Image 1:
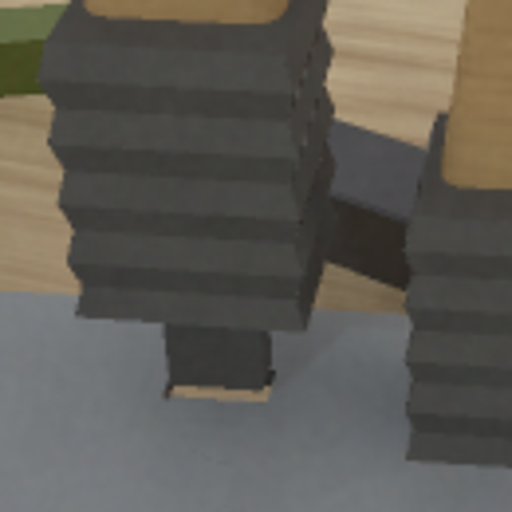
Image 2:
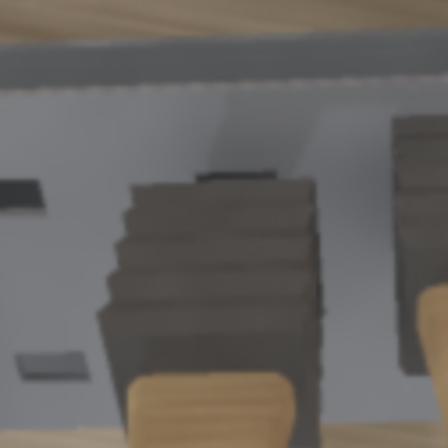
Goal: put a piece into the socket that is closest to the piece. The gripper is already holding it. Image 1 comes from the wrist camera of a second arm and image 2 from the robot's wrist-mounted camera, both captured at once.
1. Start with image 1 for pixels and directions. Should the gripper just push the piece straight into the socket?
Yes. It's lined up and straight, so push it straight in.
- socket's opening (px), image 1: x=219, y=384
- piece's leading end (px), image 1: x=221, y=375
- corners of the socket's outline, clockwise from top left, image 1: x=173, y=364, x=275, y=371, x=265, y=405, x=161, y=398
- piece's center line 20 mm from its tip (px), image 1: x=207, y=221
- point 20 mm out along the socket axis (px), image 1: x=203, y=232
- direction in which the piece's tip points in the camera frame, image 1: [0.00, 0.72, 0.70]
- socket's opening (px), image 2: x=237, y=191
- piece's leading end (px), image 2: x=239, y=194
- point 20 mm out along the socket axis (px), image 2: x=225, y=274
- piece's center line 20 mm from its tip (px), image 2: x=228, y=277
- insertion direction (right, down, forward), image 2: [0.01, -0.67, 0.75]
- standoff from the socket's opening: 1 mm
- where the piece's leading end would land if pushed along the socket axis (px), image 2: x=239, y=189
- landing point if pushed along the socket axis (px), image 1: x=222, y=383
